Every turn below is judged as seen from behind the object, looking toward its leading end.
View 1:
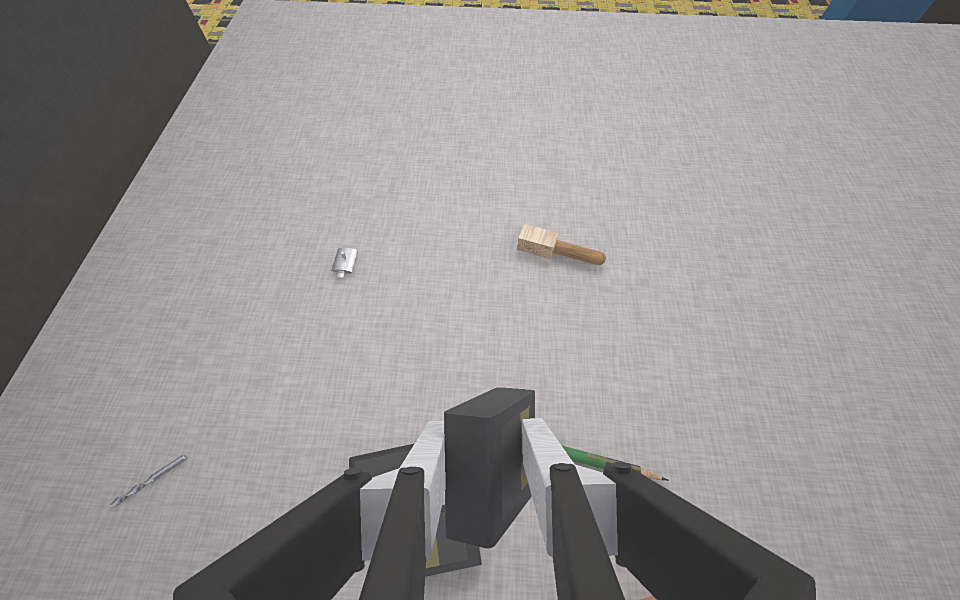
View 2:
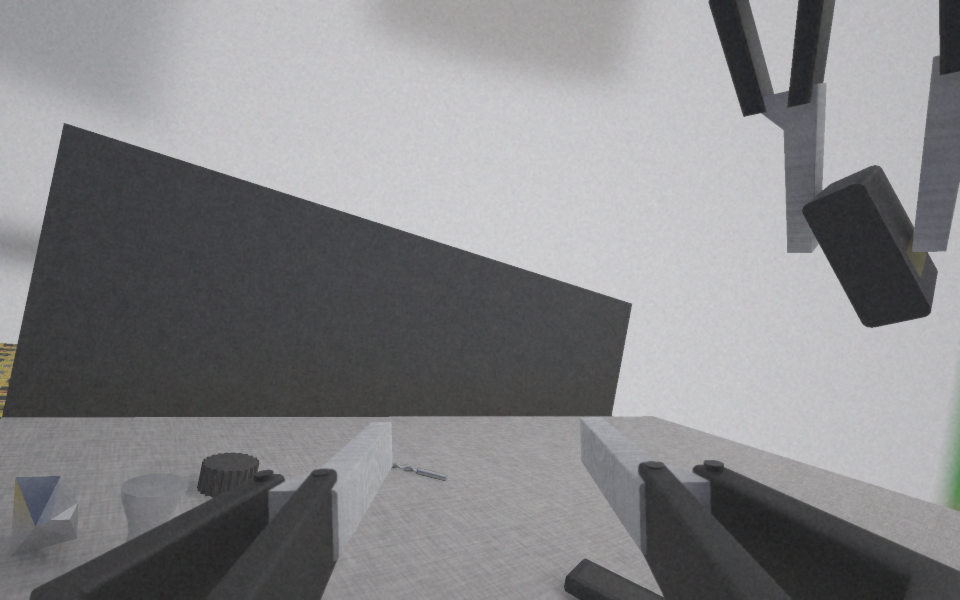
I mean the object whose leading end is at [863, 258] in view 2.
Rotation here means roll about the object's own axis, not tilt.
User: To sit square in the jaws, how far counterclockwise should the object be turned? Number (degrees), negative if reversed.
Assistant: 24.0
